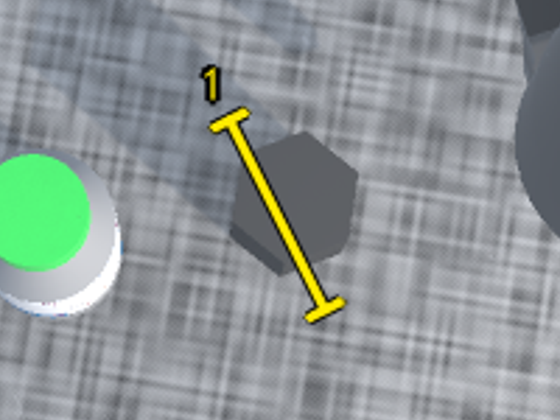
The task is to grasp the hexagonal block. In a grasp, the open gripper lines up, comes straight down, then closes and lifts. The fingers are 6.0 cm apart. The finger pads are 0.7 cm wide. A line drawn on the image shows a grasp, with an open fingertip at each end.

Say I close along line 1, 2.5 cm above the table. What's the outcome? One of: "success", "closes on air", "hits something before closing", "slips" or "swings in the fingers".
success
